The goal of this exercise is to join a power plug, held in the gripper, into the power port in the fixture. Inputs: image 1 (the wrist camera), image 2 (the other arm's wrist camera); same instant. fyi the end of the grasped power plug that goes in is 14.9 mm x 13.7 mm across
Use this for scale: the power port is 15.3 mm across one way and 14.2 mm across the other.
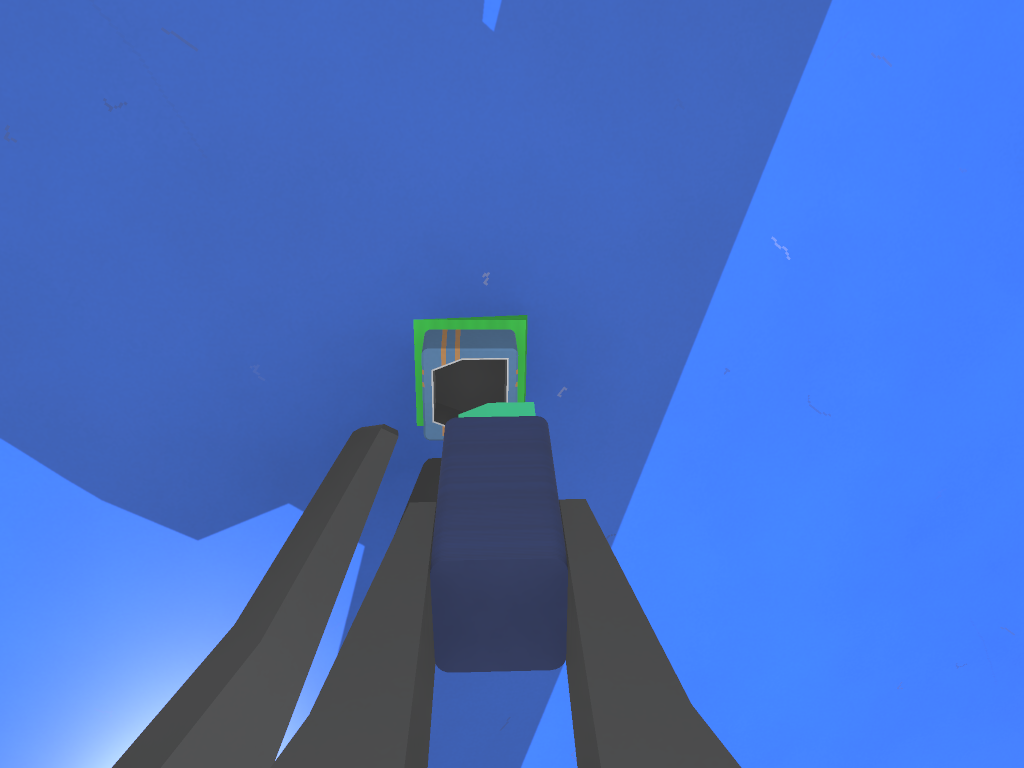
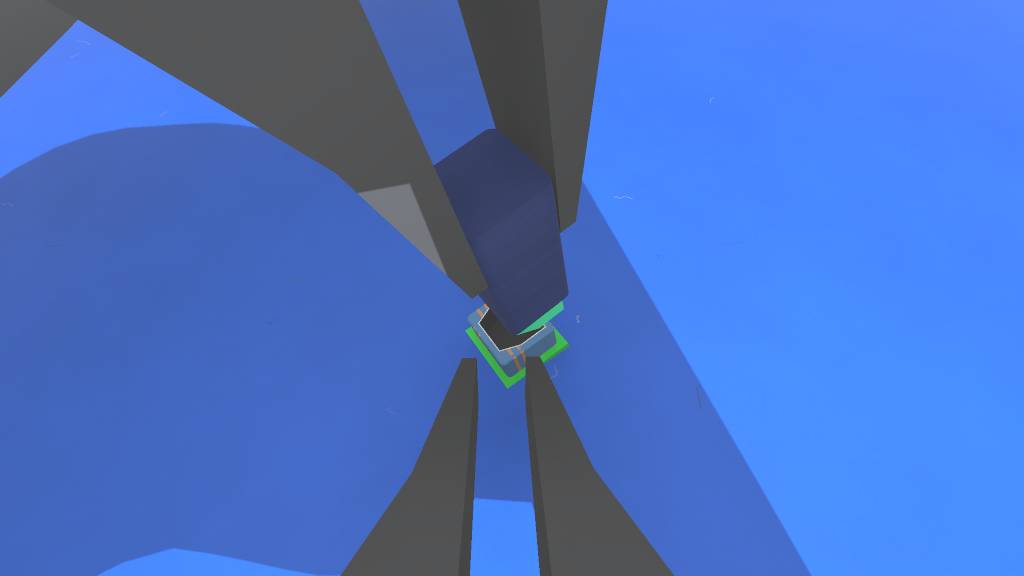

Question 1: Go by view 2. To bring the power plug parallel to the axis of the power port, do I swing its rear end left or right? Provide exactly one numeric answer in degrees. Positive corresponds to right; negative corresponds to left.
1
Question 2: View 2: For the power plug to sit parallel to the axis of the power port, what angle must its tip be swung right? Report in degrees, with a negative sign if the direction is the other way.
-1
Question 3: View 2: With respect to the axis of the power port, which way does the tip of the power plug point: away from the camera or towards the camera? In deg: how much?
1° away
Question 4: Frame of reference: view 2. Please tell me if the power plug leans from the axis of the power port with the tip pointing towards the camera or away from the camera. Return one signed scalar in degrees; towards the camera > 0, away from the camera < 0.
-1
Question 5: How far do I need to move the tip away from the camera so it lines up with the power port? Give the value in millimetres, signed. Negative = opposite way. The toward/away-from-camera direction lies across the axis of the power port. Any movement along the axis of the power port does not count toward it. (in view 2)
2.2
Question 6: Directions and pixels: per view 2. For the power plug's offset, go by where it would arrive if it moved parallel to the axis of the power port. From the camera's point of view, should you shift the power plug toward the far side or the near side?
The far side
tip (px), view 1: x=496, y=438
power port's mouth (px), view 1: x=470, y=396
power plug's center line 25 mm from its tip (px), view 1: x=498, y=511
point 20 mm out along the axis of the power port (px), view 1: x=470, y=443
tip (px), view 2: x=526, y=305
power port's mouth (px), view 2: x=509, y=322
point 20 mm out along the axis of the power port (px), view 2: x=495, y=289
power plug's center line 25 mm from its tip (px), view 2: x=509, y=257
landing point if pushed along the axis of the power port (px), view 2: x=530, y=321
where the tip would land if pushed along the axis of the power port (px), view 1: x=495, y=414
